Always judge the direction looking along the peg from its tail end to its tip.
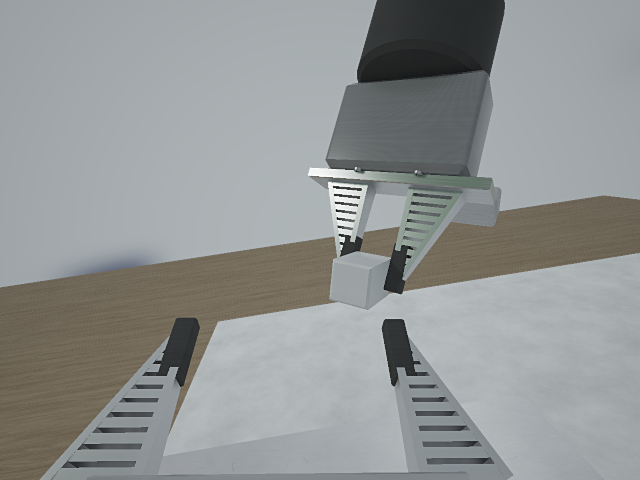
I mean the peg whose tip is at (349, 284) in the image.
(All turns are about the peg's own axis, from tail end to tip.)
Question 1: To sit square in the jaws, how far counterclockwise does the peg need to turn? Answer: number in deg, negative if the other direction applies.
0
